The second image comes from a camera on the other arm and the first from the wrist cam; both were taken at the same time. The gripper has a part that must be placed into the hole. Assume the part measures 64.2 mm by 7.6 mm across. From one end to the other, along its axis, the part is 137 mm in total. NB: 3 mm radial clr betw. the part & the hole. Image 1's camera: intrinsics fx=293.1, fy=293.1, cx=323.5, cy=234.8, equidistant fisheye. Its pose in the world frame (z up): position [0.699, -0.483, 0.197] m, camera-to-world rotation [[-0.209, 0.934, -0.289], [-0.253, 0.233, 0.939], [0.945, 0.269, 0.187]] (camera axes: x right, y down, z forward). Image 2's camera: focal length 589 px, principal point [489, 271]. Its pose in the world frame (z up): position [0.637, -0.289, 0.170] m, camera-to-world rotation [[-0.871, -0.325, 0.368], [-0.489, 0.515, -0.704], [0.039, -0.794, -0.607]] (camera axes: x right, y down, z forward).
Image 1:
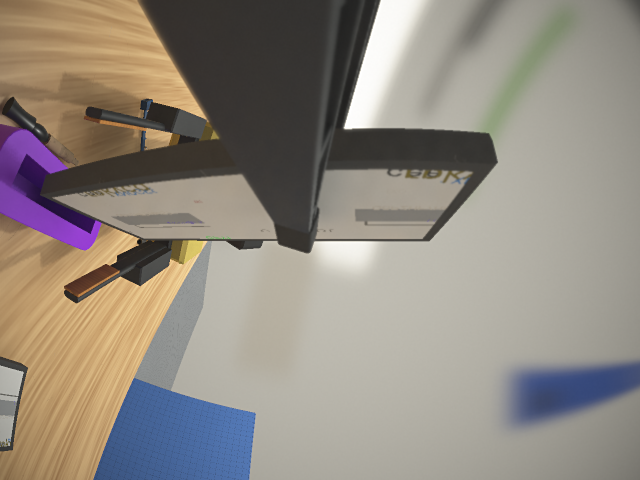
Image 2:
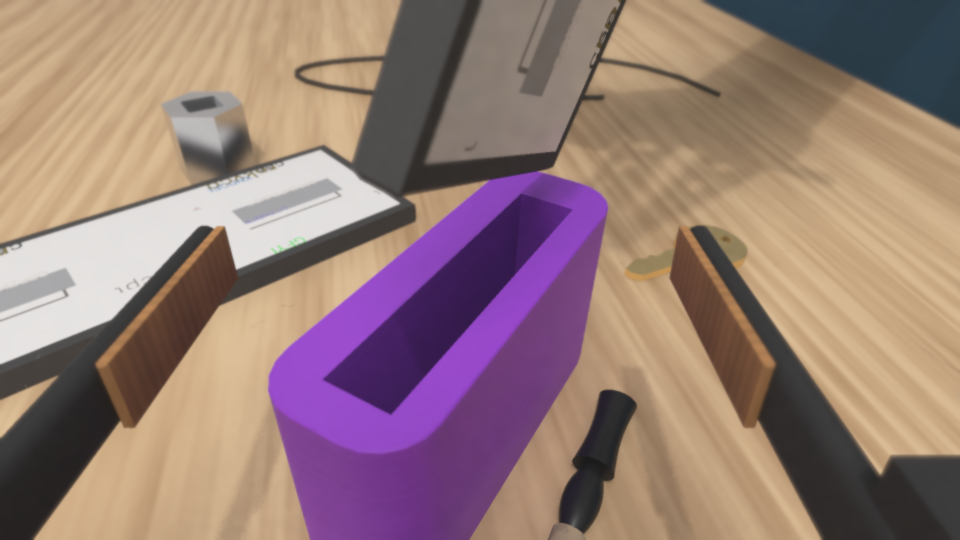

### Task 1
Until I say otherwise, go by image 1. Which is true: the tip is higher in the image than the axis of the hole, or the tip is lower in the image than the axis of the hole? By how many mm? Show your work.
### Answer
Tip at [98, 213], hole at [62, 201]
Gap along the axis ≈ 23.1 mm
Pushed straight in, it lands at [63, 200]
Its miss has a component of 1.2 px up in the image
Scale that way ≈ 2.21 px/mm
Offset = 1.2 / 2.21 = 0.5 mm
So: 0.5 mm higher
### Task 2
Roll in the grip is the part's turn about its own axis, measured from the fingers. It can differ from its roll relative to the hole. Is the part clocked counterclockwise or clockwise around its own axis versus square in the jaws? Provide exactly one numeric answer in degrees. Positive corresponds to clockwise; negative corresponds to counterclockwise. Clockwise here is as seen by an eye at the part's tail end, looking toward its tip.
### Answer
-11
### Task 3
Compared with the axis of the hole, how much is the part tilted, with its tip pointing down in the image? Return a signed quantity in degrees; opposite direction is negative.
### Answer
13
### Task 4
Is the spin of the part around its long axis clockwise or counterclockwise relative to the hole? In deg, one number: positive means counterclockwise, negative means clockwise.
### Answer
2
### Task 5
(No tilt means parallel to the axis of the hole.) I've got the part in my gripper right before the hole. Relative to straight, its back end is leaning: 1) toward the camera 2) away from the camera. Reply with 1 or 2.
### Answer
1
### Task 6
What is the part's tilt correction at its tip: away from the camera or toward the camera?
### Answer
The tip needs 20° toward the camera.
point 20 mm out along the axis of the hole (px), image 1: [93, 212]
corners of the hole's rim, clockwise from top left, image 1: [26, 153], [98, 211], [90, 234], [11, 187]
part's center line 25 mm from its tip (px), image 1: [137, 210]
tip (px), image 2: [477, 173]
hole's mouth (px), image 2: [471, 278]
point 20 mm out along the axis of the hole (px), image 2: [473, 188]
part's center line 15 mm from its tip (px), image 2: [510, 89]
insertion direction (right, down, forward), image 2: [-0.04, 0.79, 0.61]
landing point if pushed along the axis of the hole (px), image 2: [474, 278]
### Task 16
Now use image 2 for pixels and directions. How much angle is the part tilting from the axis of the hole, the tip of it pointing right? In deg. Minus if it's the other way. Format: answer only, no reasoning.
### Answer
-19
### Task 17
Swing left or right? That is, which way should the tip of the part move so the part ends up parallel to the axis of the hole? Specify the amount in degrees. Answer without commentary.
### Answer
19 degrees right
